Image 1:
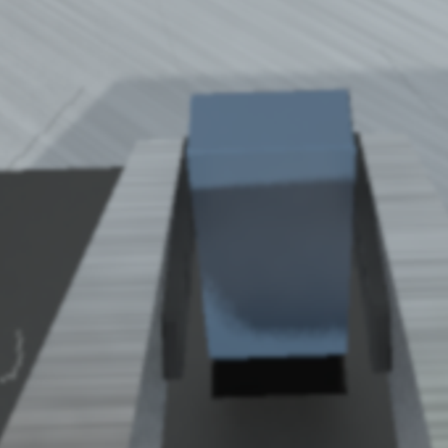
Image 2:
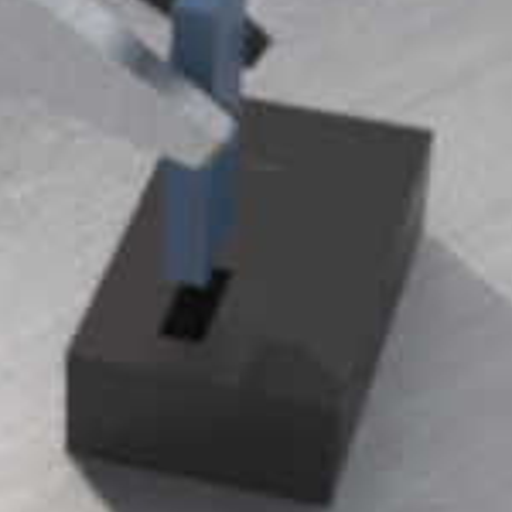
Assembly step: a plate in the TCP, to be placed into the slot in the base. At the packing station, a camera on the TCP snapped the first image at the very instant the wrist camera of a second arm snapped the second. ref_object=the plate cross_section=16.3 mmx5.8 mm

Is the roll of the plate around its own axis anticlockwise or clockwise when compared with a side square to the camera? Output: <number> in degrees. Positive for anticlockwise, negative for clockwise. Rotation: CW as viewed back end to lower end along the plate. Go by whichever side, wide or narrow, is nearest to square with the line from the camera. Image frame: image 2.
-13

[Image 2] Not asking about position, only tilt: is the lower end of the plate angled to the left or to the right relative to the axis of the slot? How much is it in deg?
0°

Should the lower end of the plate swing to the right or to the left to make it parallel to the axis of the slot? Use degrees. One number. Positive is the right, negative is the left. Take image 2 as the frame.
0

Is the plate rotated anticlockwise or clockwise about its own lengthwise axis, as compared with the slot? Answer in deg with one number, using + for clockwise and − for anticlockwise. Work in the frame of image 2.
0

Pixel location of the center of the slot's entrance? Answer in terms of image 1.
x=278, y=363

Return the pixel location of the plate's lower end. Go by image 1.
x=277, y=325

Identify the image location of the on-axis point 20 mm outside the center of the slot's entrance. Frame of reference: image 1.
x=276, y=284

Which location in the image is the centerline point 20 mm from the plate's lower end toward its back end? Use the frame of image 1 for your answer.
x=274, y=239

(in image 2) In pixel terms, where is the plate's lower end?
x=198, y=247

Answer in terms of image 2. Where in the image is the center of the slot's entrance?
x=196, y=302

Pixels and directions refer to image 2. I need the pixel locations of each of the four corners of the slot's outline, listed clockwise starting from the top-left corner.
x=189, y=261, x=234, y=270, x=203, y=344, x=156, y=335

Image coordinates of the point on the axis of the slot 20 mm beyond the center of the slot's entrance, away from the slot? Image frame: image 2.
x=200, y=186

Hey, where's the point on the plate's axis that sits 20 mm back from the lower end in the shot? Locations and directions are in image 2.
x=204, y=126

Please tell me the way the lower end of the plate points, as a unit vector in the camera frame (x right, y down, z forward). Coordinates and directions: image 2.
[-0.03, 0.77, 0.63]

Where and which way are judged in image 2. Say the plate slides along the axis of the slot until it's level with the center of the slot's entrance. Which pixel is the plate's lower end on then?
x=196, y=302

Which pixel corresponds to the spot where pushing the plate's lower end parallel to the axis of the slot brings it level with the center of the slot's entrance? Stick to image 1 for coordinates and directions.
x=278, y=362
